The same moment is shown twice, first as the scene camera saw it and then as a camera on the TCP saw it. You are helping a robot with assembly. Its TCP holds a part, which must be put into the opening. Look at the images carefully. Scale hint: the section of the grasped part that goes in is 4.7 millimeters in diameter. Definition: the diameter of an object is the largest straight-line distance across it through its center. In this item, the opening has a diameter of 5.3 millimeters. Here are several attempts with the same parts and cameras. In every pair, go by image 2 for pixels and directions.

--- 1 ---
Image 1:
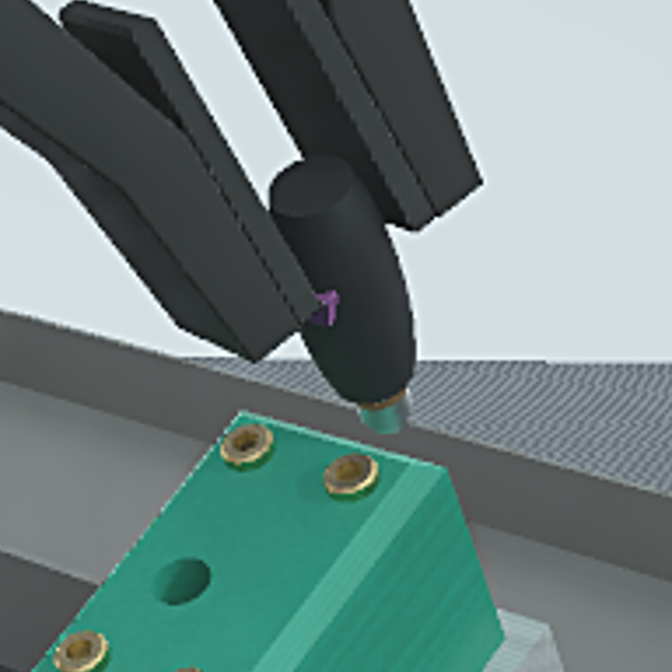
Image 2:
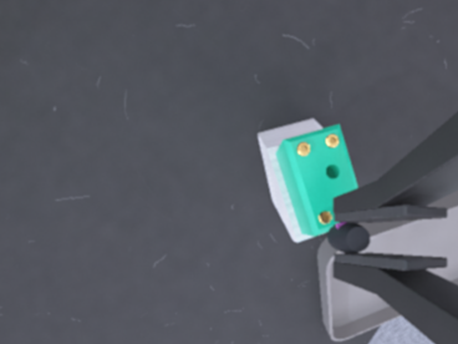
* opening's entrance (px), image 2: (332, 171)
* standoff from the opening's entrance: 0.000 m

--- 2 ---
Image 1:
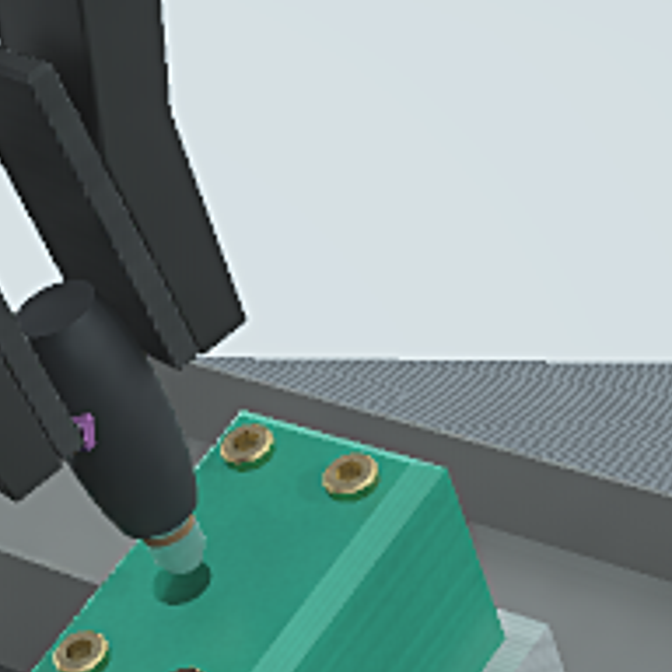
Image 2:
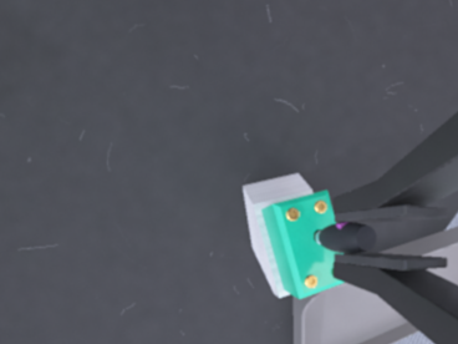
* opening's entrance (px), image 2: (320, 236)
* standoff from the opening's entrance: 0.003 m

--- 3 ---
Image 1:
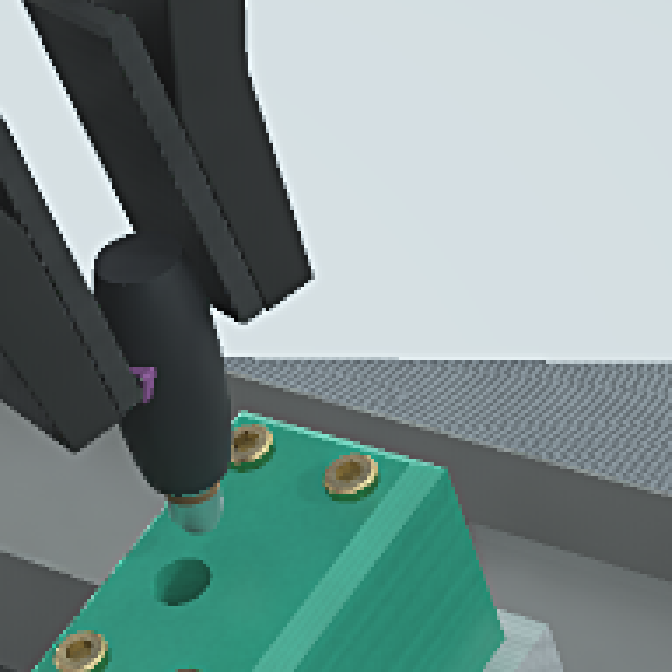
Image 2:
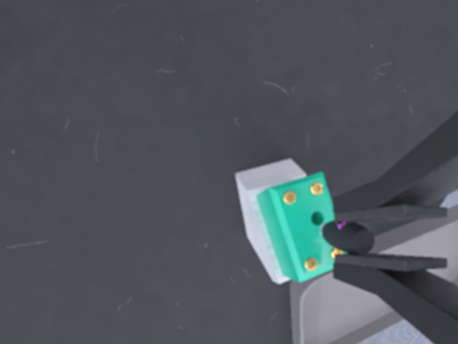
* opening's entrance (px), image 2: (317, 218)
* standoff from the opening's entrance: 0.003 m

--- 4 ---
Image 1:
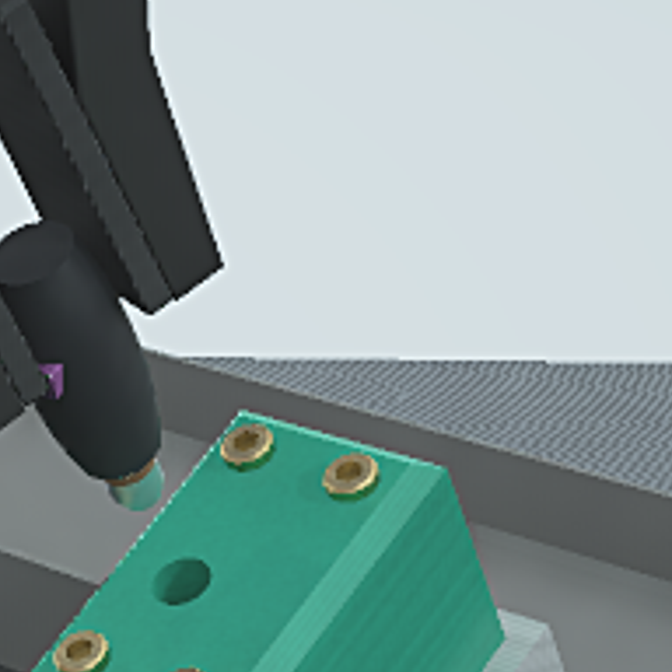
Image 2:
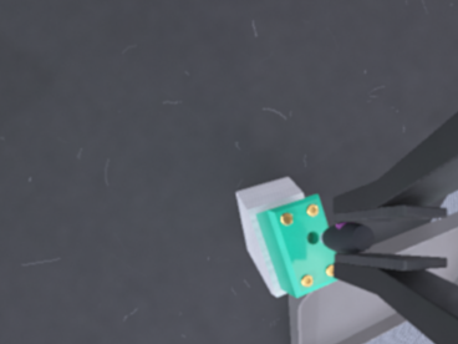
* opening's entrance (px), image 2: (313, 237)
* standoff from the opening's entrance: 0.011 m

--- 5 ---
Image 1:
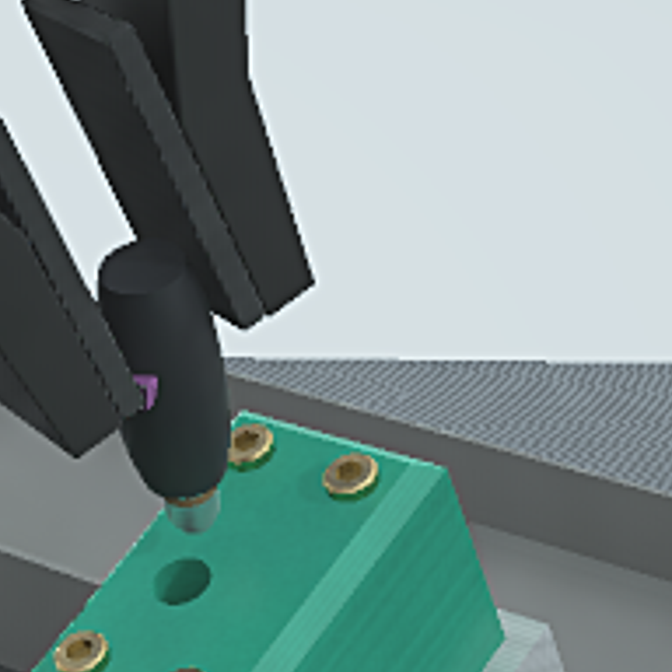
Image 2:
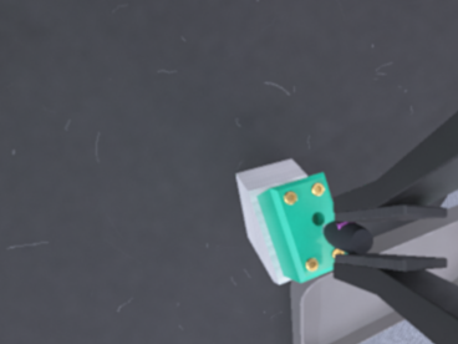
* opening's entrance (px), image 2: (318, 218)
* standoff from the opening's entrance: 0.003 m

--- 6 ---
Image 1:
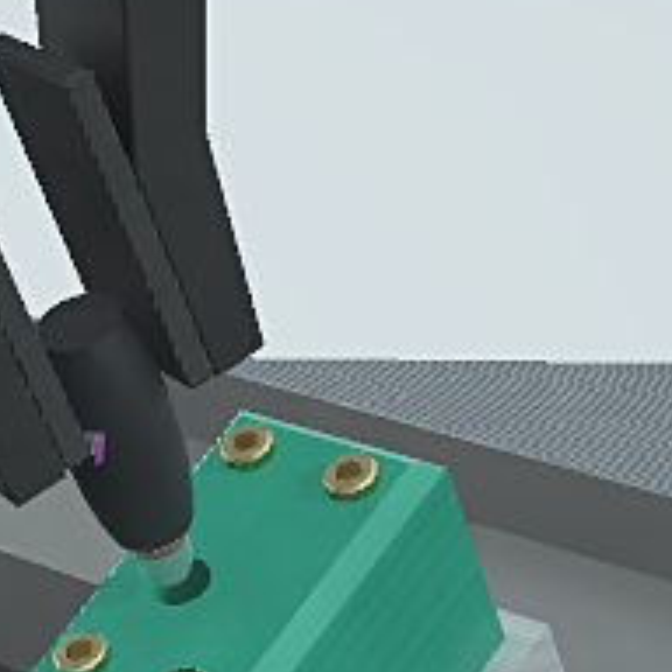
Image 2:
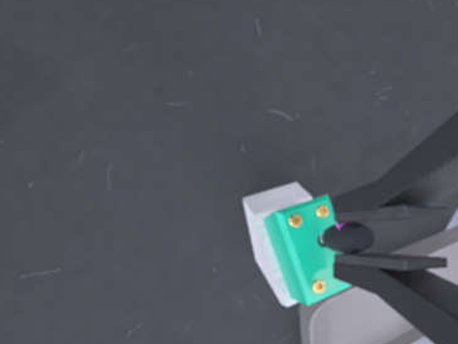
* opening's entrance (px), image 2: (323, 240)
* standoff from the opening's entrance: 0.002 m
